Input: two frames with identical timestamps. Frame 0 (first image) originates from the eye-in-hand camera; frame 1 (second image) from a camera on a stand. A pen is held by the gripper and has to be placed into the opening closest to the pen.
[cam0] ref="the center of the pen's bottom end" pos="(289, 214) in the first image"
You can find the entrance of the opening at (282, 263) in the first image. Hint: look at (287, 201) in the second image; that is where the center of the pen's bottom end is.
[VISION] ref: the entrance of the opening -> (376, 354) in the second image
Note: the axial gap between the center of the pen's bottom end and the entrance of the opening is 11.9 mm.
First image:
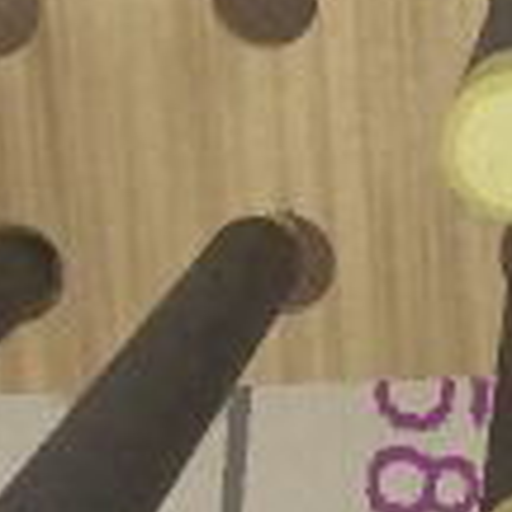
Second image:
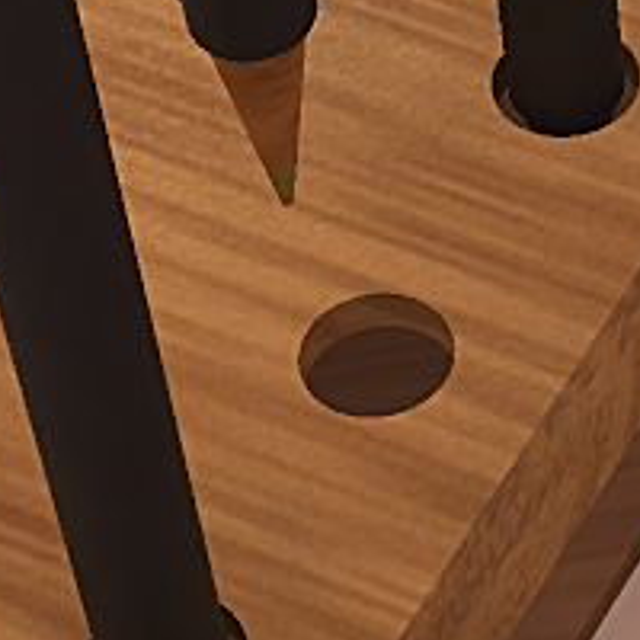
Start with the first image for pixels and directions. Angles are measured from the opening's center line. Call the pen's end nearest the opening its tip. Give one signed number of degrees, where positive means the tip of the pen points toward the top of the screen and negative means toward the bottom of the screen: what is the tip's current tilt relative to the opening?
2

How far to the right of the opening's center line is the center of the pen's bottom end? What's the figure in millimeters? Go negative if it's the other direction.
2.5

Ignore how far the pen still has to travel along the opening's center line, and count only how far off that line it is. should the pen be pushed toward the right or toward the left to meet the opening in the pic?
toward the left

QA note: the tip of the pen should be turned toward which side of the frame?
Left

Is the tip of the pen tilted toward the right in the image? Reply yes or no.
yes

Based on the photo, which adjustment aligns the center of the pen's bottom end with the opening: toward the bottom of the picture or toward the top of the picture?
Down

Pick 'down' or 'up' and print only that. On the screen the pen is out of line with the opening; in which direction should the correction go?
down
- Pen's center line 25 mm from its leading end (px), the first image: (251, 266)
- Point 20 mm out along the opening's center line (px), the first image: (259, 301)
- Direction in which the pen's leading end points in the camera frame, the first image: [0.00, -0.25, 0.97]
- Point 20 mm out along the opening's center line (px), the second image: (348, 193)
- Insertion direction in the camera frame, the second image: [0.05, 0.63, 0.78]
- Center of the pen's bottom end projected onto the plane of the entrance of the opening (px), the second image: (305, 295)
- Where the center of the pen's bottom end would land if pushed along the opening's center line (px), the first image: (301, 195)

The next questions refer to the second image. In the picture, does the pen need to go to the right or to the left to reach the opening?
It needs to go to the right.

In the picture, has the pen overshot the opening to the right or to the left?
It has overshot to the left.
